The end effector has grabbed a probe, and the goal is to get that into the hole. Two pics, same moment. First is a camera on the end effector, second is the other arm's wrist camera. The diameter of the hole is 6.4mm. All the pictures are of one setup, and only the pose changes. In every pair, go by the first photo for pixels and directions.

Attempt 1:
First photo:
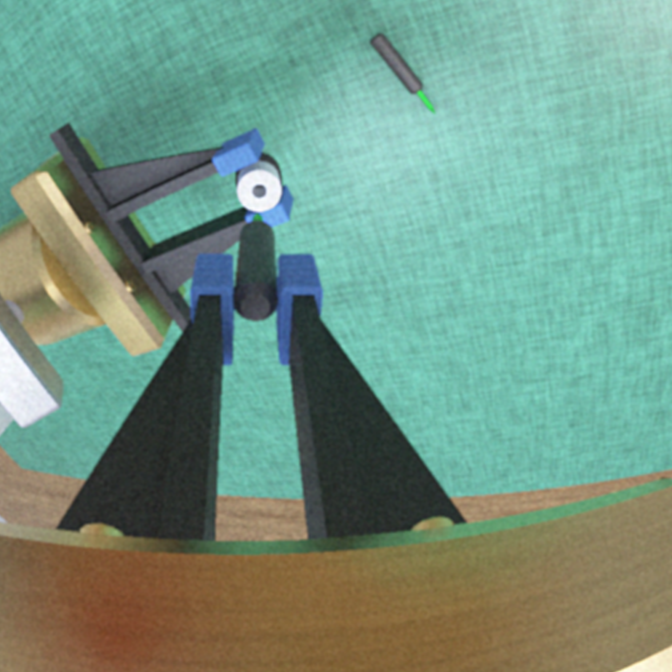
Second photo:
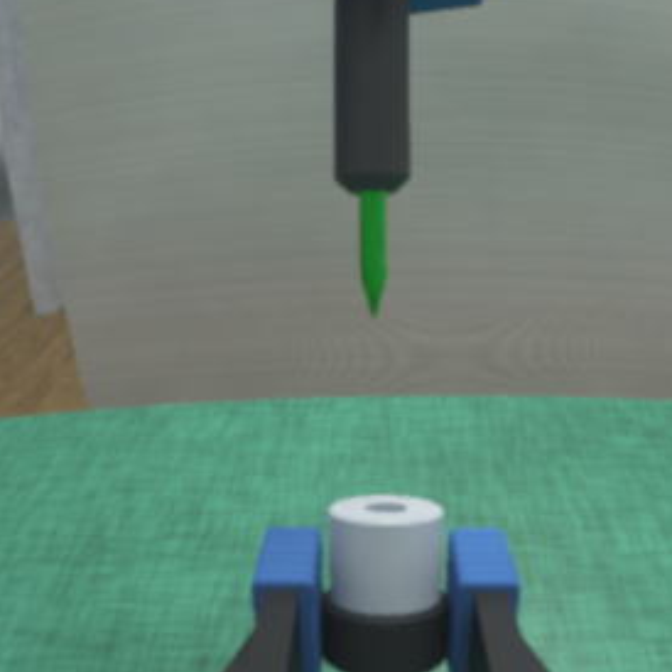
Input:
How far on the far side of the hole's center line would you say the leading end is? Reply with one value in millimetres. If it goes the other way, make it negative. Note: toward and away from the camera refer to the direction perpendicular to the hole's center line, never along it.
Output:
-1.9
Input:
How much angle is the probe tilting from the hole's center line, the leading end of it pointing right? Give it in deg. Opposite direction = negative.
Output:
2
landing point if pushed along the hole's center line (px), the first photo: (256, 186)

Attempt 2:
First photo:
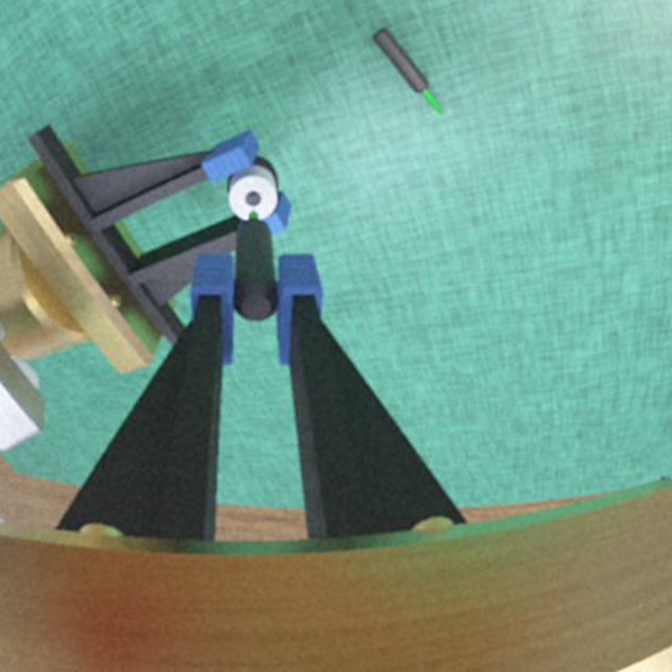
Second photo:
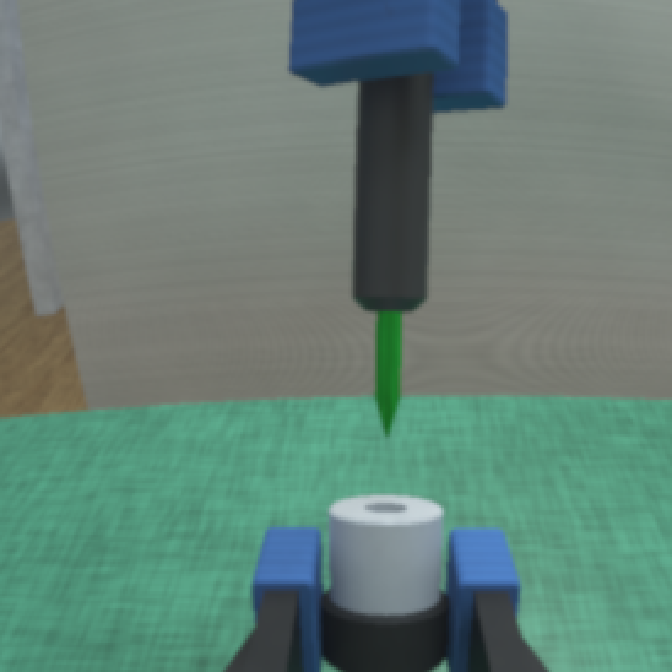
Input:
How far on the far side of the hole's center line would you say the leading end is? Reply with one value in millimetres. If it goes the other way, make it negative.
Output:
0.0
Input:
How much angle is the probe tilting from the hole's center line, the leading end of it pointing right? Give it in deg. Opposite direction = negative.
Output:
0
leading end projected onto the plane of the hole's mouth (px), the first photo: (253, 198)
